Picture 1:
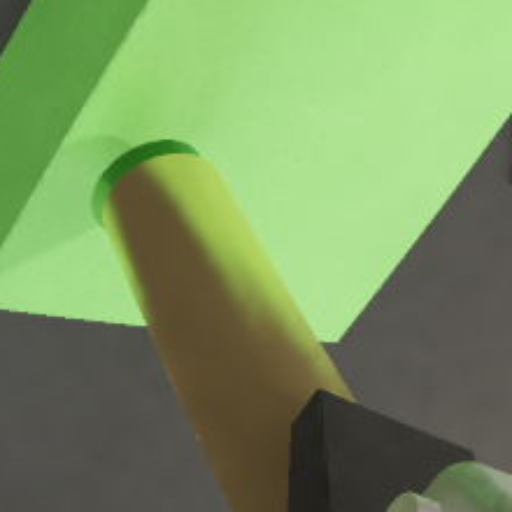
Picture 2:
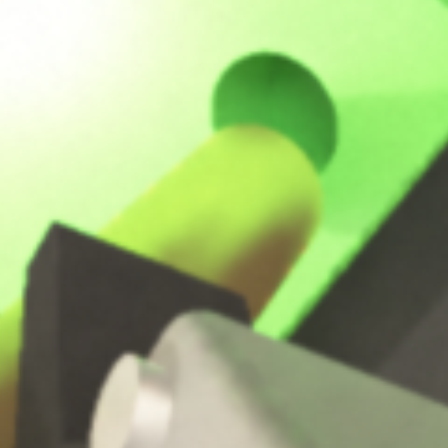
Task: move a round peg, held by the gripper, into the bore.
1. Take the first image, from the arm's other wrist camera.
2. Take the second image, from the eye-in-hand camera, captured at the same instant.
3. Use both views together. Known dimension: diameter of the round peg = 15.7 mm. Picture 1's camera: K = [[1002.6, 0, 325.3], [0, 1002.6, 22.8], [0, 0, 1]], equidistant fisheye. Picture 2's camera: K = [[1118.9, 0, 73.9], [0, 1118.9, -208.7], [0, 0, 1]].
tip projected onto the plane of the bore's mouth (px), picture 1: (136, 159)

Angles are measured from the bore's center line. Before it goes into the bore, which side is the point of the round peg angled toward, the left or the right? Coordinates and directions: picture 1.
It's angled toward the right.

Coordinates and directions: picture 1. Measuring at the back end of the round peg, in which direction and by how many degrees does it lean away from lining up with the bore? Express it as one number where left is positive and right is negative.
+4°
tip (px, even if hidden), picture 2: (258, 190)

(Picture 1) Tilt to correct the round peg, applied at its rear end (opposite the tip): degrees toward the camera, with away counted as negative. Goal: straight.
-3°

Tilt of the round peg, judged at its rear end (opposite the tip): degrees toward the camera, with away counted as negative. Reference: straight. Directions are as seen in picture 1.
3°
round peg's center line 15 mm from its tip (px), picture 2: (214, 238)
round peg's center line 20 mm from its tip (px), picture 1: (219, 313)
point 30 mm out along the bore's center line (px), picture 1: (255, 354)
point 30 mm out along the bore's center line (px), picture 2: (156, 191)
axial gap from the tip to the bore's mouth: 7.6 mm

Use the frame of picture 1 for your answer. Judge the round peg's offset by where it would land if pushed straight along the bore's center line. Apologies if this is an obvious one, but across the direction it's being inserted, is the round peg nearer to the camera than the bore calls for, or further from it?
nearer

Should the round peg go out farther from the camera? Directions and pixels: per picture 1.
Yes
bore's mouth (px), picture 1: (149, 189)
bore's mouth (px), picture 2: (272, 119)
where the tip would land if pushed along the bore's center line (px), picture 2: (283, 171)
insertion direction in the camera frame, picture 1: [-0.51, -0.51, 0.69]
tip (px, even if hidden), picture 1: (160, 196)
